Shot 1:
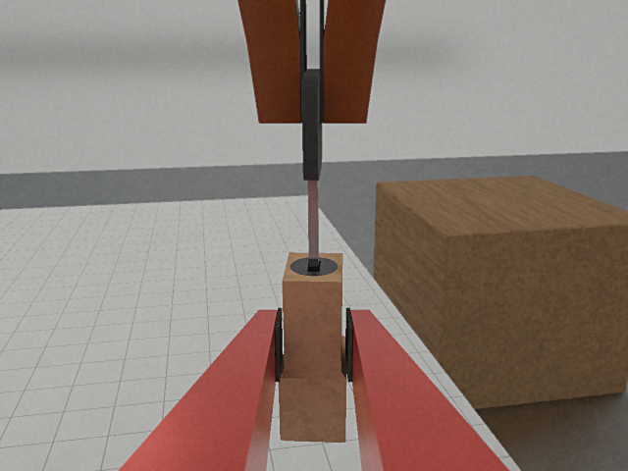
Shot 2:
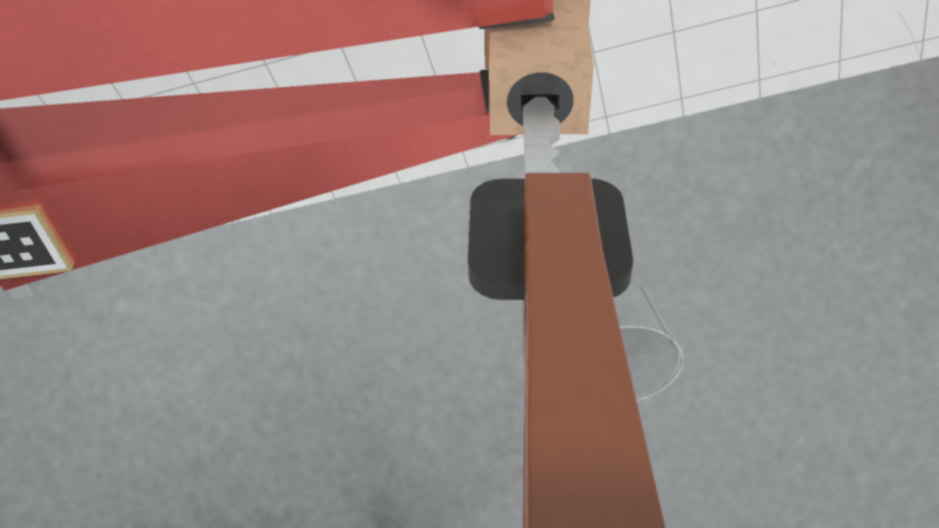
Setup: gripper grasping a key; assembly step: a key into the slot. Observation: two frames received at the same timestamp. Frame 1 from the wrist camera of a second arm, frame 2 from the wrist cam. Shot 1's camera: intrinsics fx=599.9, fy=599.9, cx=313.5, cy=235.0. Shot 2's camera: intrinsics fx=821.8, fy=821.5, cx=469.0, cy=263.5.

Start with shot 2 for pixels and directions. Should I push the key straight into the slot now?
Yes. It's lined up and straight, so guide it straight in.
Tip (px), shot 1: (314, 264)
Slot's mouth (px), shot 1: (314, 266)
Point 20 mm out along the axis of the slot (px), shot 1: (313, 191)
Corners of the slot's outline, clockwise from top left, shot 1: (308, 260), (320, 261), (319, 271), (306, 271)
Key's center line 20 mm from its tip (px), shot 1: (313, 189)
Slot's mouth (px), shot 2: (540, 101)
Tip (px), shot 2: (540, 103)
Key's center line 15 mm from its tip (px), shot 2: (543, 152)
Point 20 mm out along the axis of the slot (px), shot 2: (543, 168)
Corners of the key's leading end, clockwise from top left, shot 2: (535, 97), (545, 97), (545, 108), (534, 108)
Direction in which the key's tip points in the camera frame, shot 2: [0.03, -0.70, 0.72]
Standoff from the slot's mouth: 0.4 mm
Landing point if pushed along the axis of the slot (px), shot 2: (540, 101)
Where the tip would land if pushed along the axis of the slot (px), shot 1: (314, 266)
